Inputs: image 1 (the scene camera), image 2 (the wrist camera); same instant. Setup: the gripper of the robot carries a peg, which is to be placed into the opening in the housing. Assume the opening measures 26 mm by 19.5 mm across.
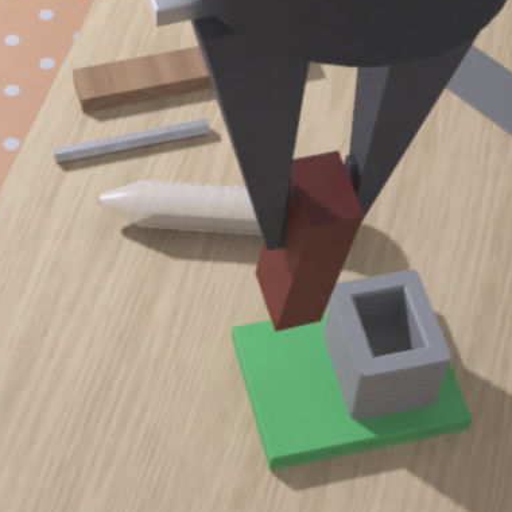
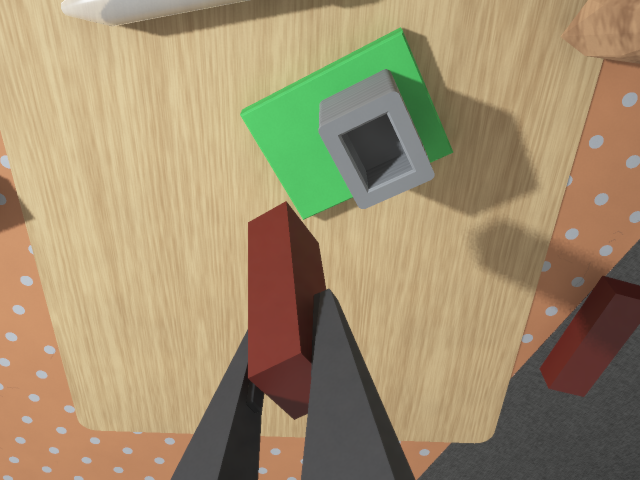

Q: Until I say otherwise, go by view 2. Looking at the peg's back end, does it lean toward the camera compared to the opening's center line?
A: No
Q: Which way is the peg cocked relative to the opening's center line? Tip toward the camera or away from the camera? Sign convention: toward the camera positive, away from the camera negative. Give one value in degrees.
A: 6
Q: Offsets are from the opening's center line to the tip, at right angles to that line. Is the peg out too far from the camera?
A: Yes
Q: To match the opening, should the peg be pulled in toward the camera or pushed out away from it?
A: Pulled in
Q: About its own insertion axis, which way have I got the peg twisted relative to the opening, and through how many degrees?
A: Counterclockwise, through 4 degrees.
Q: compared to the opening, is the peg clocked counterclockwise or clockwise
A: counterclockwise
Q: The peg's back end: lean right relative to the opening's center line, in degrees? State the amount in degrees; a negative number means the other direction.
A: 6
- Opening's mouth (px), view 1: (389, 320)
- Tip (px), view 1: (287, 297)
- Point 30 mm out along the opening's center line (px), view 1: (401, 273)
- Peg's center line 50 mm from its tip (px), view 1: (312, 223)
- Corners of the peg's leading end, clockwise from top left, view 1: (254, 272), (299, 262), (320, 321), (274, 332)
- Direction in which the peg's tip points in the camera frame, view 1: [-0.12, 0.45, 0.88]
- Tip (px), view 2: (284, 232)
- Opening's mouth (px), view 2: (377, 153)
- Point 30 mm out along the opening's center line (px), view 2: (384, 186)
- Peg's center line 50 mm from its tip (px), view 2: (292, 331)
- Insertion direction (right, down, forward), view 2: [0.01, -0.52, 0.86]
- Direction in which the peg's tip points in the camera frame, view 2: [-0.10, -0.60, 0.79]
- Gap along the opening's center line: 29.4 mm
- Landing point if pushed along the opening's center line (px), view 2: (288, 196)
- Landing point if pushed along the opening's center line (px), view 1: (282, 343)
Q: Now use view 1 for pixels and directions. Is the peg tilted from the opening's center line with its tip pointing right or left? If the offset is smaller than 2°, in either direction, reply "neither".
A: Left
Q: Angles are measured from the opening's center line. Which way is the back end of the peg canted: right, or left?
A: It's canted right.
